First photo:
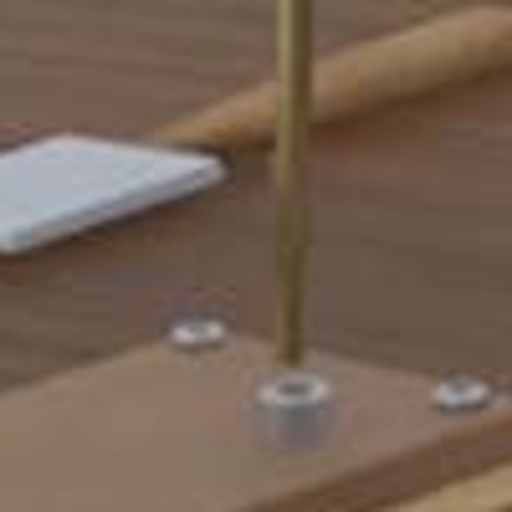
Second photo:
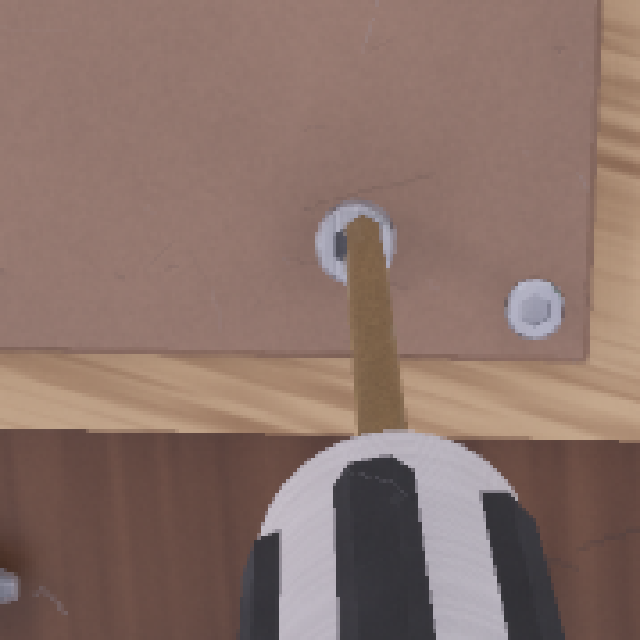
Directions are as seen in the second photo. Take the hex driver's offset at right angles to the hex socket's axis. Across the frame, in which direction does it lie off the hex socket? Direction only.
right
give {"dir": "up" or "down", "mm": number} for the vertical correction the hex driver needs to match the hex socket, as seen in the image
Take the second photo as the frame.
{"dir": "down", "mm": 2}
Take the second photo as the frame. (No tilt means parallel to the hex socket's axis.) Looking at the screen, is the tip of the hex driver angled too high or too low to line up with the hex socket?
Too high
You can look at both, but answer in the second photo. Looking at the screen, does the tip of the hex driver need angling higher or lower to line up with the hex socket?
Lower
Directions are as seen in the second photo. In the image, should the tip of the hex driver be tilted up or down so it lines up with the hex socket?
down
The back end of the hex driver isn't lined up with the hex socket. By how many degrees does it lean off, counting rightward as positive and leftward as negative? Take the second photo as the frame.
+3°
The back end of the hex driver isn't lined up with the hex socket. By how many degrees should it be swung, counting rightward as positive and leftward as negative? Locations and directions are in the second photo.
-3°
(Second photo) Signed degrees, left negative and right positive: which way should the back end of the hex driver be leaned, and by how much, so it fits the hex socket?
-3°
